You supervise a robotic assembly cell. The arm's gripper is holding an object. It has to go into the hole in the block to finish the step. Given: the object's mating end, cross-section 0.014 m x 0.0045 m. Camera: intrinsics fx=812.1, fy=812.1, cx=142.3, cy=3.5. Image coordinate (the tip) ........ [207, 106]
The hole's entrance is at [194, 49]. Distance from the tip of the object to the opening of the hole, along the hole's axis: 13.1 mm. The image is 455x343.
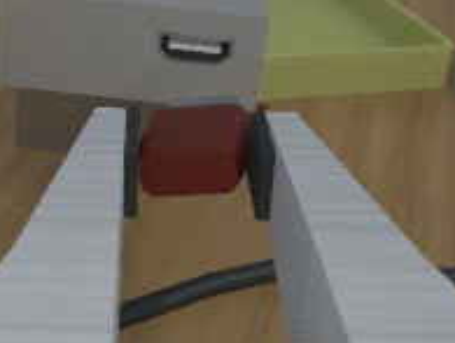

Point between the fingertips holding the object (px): [193, 140]
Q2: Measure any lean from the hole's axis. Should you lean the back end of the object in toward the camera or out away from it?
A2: away
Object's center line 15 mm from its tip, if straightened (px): [206, 146]
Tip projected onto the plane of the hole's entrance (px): [207, 77]
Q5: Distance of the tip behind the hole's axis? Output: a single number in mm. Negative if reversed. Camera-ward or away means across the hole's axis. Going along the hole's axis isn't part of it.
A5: 6.7
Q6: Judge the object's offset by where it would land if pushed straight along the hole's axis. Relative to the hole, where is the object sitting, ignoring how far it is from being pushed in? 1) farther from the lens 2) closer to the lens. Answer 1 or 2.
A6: 1
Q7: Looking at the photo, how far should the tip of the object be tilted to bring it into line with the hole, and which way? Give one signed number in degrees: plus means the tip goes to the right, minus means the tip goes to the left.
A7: -7.5°
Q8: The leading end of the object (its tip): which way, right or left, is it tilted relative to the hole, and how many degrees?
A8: Right, 7.5°
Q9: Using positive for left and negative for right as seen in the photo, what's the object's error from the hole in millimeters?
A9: -2.9 mm
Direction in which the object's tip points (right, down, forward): [0.21, -0.33, 0.92]
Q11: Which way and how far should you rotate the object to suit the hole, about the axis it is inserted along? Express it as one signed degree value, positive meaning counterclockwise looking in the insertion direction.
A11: -15.9°
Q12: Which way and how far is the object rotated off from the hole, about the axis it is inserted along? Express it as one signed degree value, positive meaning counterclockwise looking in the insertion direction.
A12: +15.9°
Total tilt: 7.9°
